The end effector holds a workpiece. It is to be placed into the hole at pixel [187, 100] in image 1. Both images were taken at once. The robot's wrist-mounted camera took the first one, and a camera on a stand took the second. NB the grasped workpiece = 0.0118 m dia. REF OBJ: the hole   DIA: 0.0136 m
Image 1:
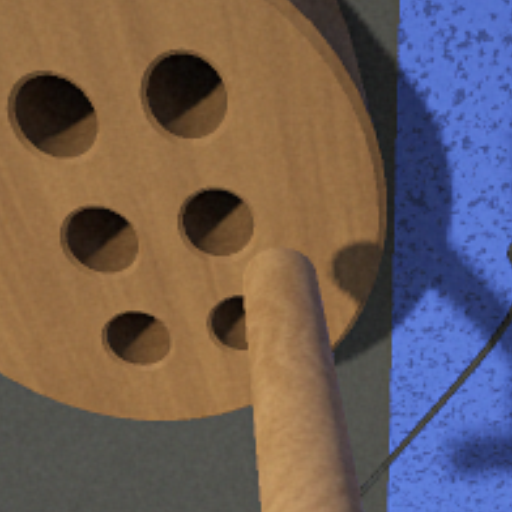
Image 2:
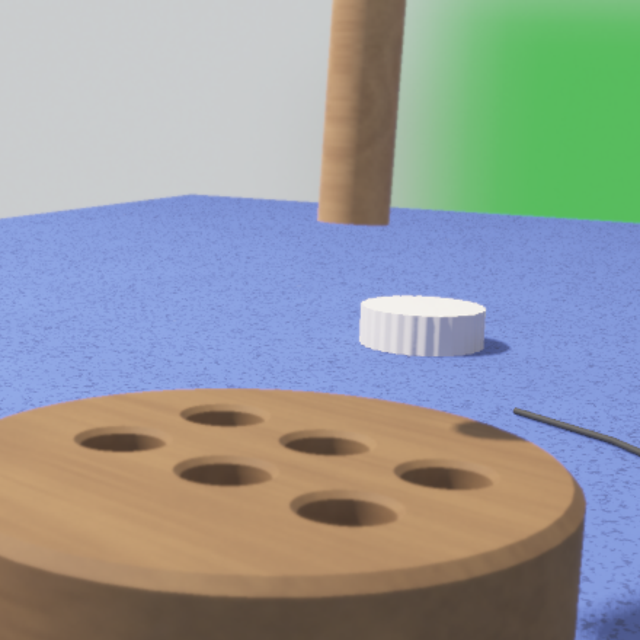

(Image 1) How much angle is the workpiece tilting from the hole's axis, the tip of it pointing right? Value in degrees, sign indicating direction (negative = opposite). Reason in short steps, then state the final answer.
Tip at [280, 282]
30 mm back along its center line: [297, 403]
If it were straight, that would be at [286, 405]
The difference has a component of 10.5 px right
At about 7.56 px/mm, that's 10.5 / 7.56 = 1.4 mm
Its rear end leans asin(1.4 / 30) = 3° that way, so its tip points left
=> -3
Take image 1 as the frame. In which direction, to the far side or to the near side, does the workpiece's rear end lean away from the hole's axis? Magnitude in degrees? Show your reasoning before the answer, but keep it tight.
If it were straight, the workpiece would be seen about 31° from end-on
It's seen about 31° from end-on
Its rear end leans 31 - 31 = 0°
=> 0°
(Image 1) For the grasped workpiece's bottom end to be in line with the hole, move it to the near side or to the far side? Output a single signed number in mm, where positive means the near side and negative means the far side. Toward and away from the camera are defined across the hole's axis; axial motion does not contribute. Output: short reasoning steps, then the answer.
Image 1: tip at [280, 282], hole at [187, 100]
Image 2: tip at [353, 222], hole at [225, 414]
Let g be the gap along the axis, d the offset away from image 1's camera, and s the offset to the right in image 1
s ≈ 15.8 mm
In image 1 it looks 21.6 mm out along the axis: 0.35 g + 0.93 d - 0.14 s = 21.6
In image 2 it looks 31.8 mm out along the axis: 0.97 g - 0.21 d + 0.13 s = 31.8
Solving: g = 33.5 mm, d = 13.0 mm
=> 13.0
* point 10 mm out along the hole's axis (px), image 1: [184, 124]
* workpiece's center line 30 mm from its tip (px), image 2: [366, 34]
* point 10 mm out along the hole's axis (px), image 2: [226, 357]
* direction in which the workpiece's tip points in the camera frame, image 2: [-0.06, 0.98, 0.17]
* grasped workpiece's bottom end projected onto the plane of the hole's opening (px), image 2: [345, 421]
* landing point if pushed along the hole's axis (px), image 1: [275, 184]
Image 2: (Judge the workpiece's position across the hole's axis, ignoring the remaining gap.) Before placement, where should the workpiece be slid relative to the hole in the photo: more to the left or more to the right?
It should be slid more to the left.
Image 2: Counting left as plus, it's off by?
-20.3 mm
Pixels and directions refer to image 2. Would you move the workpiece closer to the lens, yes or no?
No
